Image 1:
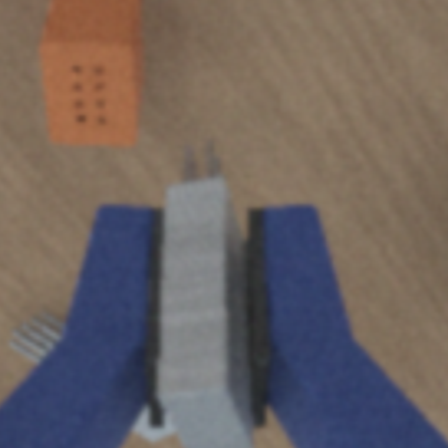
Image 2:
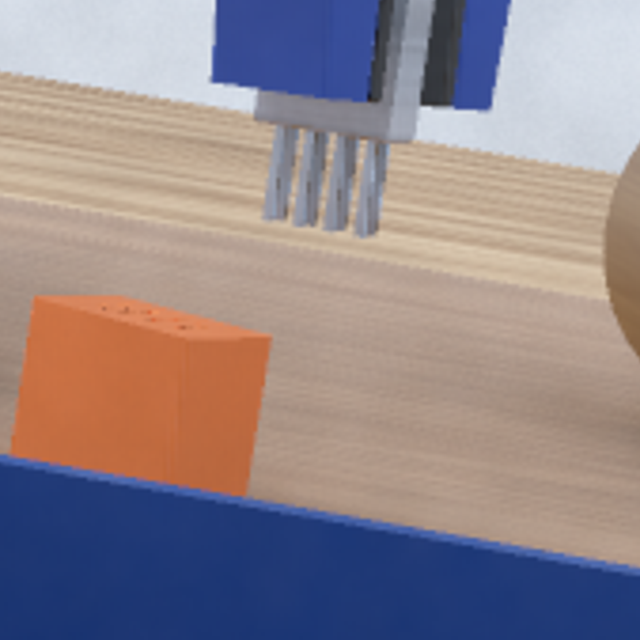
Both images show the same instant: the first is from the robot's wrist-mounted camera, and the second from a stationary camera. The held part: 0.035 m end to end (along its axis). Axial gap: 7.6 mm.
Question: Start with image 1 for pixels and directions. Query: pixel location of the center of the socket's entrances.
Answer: [89, 96]
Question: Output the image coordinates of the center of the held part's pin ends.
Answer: [207, 169]
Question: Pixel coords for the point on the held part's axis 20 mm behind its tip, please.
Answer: [207, 302]
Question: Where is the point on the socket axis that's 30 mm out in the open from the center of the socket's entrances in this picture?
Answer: [56, 294]
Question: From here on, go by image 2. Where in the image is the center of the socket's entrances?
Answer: [152, 316]
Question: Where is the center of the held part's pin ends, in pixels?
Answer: [319, 228]
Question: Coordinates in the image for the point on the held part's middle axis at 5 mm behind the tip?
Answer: [328, 164]
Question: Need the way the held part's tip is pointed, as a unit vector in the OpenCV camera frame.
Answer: [-0.14, 0.98, 0.14]
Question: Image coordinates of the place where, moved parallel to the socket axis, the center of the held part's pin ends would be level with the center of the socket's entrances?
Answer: [303, 324]
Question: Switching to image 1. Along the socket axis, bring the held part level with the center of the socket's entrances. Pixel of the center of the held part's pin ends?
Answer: [209, 125]
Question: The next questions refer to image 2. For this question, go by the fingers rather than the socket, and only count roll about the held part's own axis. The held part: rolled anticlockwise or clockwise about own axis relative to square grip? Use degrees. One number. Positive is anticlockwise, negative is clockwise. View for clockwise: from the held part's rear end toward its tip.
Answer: 14
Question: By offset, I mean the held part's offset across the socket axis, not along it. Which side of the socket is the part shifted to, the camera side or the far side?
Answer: The far side, 9.0 mm.
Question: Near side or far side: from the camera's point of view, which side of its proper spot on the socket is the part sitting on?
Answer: Far side
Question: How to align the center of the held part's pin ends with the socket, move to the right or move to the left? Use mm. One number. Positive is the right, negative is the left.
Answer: -11.6
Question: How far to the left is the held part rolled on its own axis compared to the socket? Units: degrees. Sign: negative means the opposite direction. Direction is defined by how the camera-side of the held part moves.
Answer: -15
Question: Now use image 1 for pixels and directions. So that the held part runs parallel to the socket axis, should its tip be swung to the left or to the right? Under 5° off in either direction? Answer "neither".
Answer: neither
